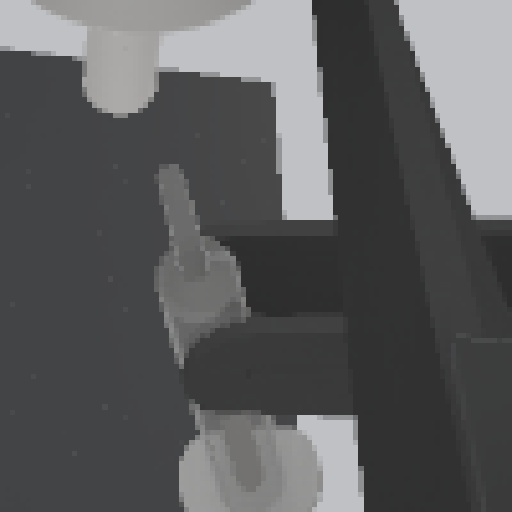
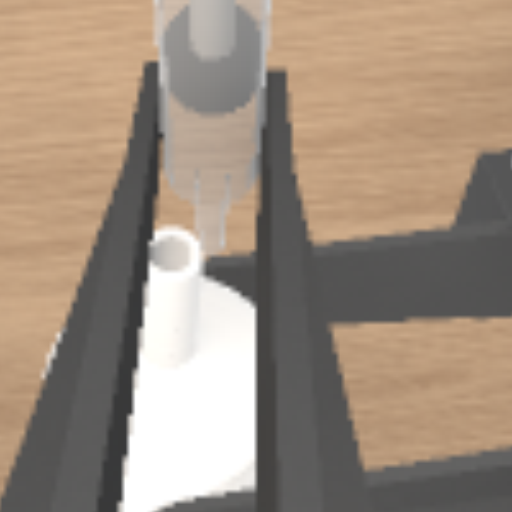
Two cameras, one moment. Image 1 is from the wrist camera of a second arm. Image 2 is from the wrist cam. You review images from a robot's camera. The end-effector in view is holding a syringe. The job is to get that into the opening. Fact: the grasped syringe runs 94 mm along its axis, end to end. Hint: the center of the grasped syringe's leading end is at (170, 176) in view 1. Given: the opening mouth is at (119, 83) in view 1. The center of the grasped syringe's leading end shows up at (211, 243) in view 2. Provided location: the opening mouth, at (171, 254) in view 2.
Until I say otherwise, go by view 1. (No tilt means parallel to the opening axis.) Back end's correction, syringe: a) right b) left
b

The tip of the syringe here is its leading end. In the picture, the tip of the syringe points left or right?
left

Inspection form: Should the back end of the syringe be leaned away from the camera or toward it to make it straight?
The back end should be leaned 5° toward the camera.

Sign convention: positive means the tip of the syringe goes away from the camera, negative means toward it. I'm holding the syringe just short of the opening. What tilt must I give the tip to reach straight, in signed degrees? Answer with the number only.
5

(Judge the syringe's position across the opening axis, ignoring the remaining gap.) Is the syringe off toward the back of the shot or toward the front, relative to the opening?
Toward the front
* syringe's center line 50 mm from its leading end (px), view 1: (225, 383)
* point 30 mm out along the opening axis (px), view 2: (177, 101)
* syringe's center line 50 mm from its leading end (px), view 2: (212, 32)
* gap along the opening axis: 10.7 mm
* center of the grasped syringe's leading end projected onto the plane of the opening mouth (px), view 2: (208, 294)
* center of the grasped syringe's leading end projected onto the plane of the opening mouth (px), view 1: (177, 116)

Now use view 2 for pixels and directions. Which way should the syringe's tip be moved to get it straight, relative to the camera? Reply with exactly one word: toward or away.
toward

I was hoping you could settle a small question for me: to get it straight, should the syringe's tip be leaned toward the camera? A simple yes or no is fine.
Yes
